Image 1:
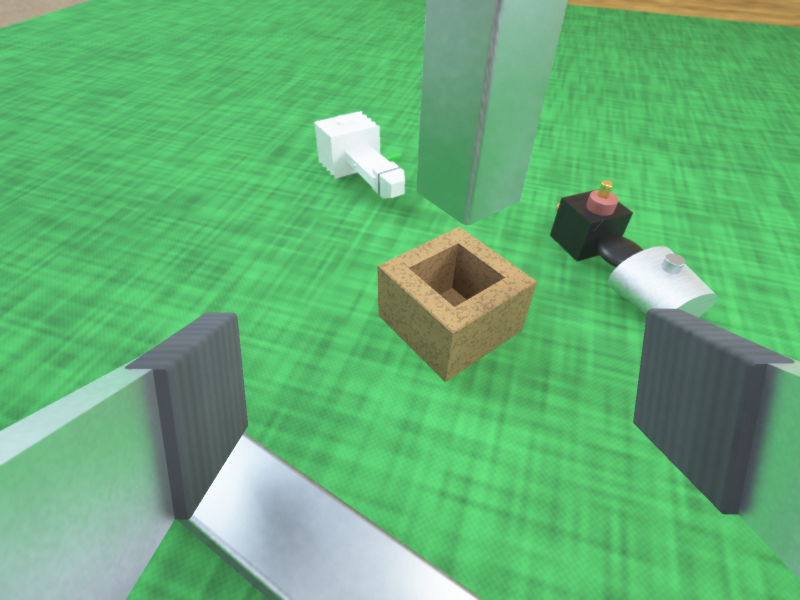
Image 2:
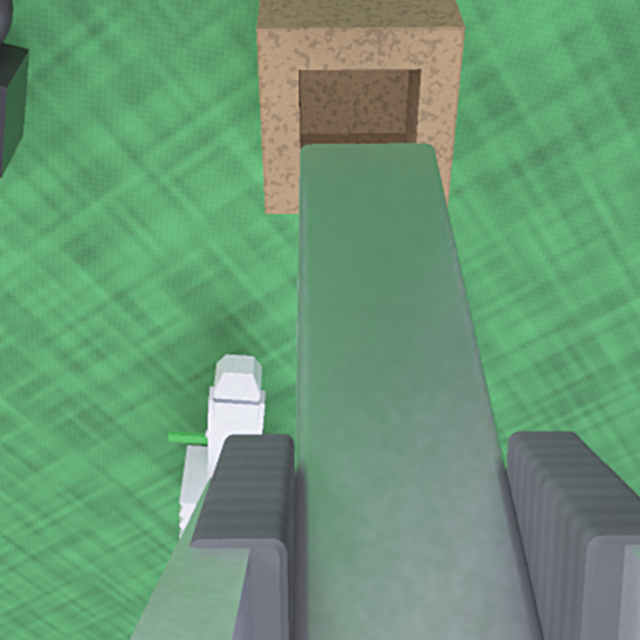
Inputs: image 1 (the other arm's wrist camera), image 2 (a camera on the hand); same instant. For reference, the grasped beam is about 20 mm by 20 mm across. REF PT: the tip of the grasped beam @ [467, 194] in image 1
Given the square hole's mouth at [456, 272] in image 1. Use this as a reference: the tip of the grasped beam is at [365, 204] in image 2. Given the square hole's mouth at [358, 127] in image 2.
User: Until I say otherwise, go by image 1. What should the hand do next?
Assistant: It's lined up and straight, so push it straight in.
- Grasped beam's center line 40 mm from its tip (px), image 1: [492, 20]
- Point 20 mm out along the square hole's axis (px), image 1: [464, 217]
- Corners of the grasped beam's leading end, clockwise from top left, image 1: [413, 190], [468, 167], [522, 199], [466, 226]
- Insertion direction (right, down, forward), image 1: [-0.02, 0.71, 0.71]
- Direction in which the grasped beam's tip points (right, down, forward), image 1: [-0.02, 0.71, 0.71]
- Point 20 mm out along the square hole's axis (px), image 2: [363, 182]
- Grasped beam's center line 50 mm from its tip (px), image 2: [385, 423]
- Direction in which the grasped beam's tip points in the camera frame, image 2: [-0.01, -0.66, 0.75]
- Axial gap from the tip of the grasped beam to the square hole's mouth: 27 mm
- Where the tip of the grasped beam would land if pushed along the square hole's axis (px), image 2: [358, 127]
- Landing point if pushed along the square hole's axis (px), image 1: [456, 272]
